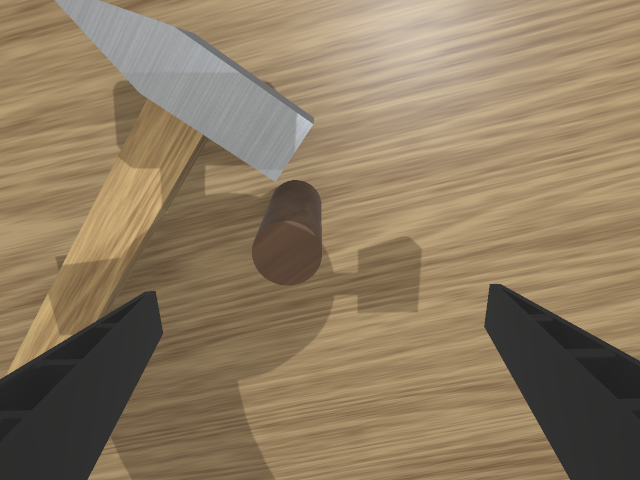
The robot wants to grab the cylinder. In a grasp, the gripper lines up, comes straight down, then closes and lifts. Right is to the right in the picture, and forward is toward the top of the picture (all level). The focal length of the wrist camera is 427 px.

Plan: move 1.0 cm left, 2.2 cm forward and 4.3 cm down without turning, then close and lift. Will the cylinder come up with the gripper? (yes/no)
yes

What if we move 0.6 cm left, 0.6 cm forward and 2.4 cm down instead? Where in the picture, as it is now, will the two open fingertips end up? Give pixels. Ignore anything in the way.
(162, 261) and (445, 254)

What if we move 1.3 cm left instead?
(117, 312) and (444, 305)

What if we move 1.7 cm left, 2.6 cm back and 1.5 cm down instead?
(134, 354) and (412, 349)

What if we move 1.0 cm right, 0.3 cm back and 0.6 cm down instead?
(199, 311) and (510, 305)
